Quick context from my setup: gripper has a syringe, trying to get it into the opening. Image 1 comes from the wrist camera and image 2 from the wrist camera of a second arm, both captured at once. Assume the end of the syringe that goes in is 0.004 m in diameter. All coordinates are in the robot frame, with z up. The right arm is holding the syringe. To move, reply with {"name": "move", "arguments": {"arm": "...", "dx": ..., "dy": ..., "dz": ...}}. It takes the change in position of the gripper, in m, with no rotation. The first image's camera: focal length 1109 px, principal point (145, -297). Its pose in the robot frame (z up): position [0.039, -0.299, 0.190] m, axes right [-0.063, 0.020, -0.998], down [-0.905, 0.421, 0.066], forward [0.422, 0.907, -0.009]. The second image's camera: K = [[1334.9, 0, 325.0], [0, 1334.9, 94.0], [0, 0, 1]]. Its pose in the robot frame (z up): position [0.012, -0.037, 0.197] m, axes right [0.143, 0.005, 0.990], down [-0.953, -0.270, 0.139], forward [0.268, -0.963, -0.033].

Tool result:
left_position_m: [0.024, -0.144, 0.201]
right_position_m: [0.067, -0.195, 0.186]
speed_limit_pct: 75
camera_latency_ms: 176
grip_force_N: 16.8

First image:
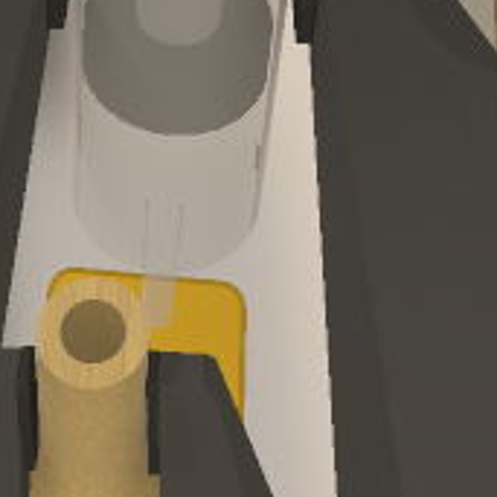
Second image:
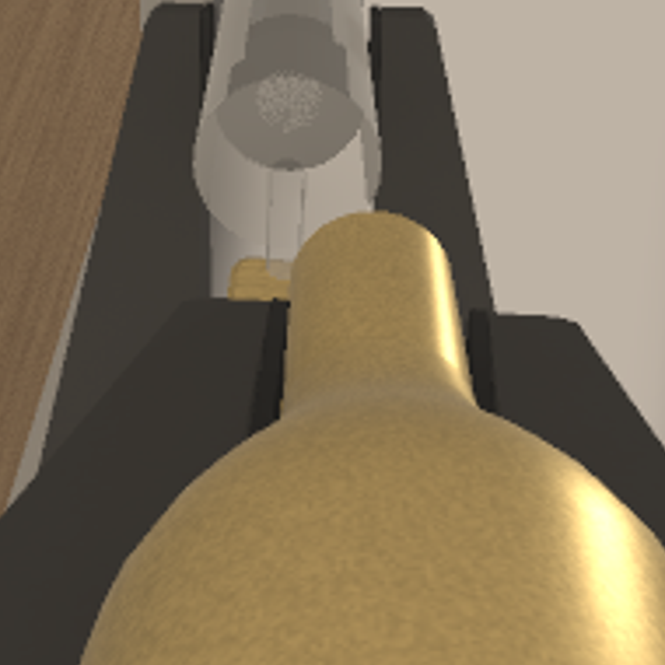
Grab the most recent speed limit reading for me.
75%
